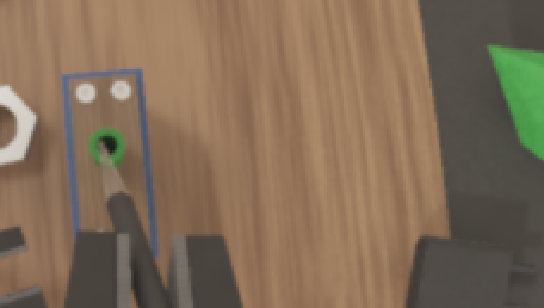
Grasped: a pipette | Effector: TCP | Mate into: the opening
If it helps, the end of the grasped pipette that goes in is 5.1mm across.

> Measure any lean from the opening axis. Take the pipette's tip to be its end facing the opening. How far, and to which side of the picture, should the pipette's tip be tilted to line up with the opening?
9° to the right

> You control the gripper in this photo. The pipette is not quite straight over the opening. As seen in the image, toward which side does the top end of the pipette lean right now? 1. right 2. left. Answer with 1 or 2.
1

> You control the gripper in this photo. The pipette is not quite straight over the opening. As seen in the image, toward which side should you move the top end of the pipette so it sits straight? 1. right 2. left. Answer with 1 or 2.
2

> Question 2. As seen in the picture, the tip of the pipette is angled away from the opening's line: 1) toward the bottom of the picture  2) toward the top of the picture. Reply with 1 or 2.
2

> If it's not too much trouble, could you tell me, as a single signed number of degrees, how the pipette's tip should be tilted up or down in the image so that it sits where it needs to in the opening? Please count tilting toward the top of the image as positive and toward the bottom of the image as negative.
-29°

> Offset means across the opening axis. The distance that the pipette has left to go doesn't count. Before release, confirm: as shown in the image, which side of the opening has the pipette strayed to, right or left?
Left

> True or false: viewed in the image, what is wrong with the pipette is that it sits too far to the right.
False

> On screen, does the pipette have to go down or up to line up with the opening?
Up
